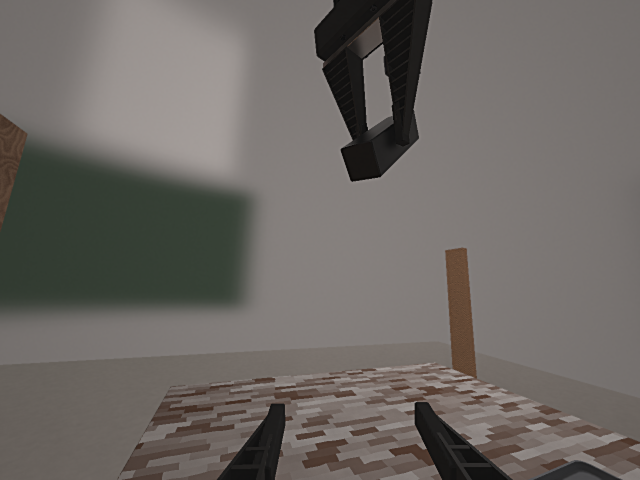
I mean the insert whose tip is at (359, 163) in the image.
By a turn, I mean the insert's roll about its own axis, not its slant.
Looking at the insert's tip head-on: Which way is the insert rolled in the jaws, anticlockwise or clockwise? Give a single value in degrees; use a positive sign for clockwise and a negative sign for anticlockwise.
10
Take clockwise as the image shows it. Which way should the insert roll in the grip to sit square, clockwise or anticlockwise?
anticlockwise
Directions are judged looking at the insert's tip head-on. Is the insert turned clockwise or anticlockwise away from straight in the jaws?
clockwise
